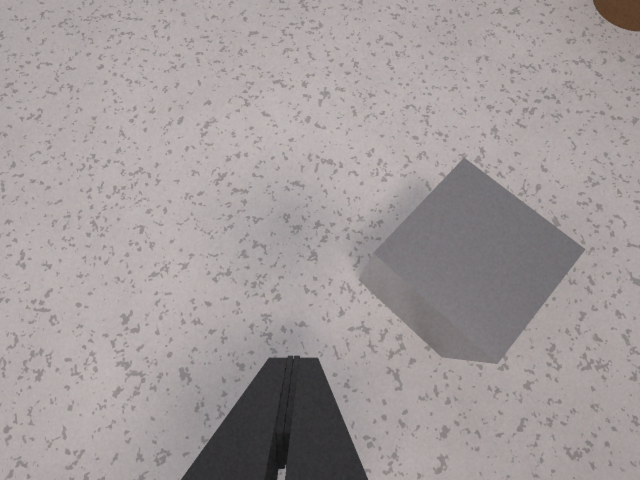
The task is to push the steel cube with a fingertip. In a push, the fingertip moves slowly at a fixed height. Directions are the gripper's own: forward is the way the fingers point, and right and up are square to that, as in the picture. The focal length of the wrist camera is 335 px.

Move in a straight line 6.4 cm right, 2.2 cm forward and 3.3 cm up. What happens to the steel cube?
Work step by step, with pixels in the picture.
The push goes from [294, 370] to [464, 259].
In the picture, it goes mostly right.
The center of mass is at [451, 267]. Projected to the push's height, it's at [469, 256].
The push's line passes through the center of mass.
Pushing right, through the center of mass, slides it with almost no turn.
Answer: It slides along with almost no turn.

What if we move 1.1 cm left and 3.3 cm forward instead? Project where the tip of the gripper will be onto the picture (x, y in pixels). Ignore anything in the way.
[275, 322]
